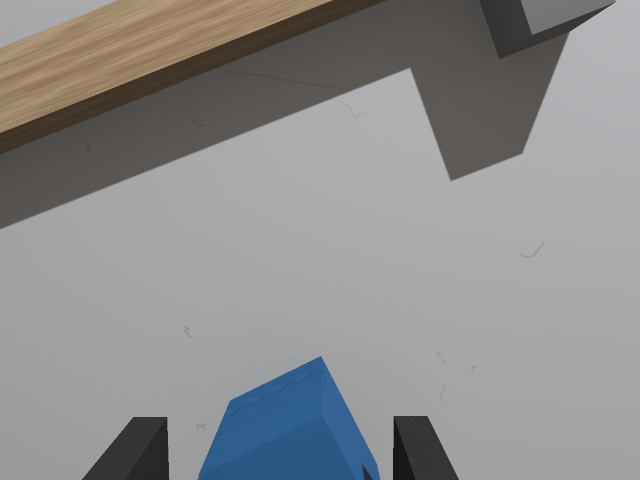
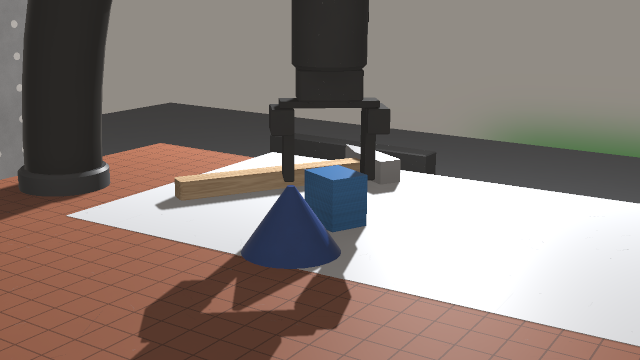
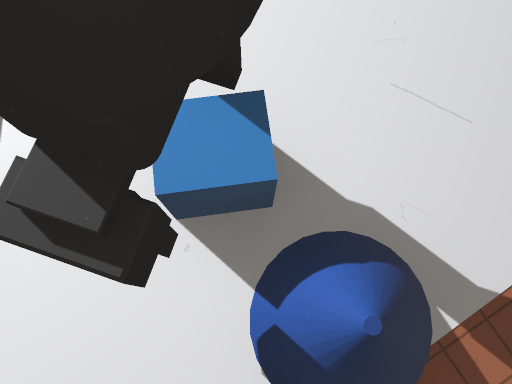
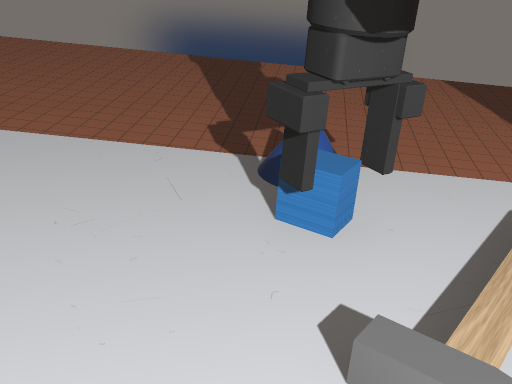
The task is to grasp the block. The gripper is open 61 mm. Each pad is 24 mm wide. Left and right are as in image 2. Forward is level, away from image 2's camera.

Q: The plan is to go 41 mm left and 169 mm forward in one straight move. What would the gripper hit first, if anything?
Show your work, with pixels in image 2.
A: Path of the gripper's tip: (328, 178) to (288, 140)
Height above the table: 37 mm to 37 mm
Nothing is in the way.
Answer: Nothing
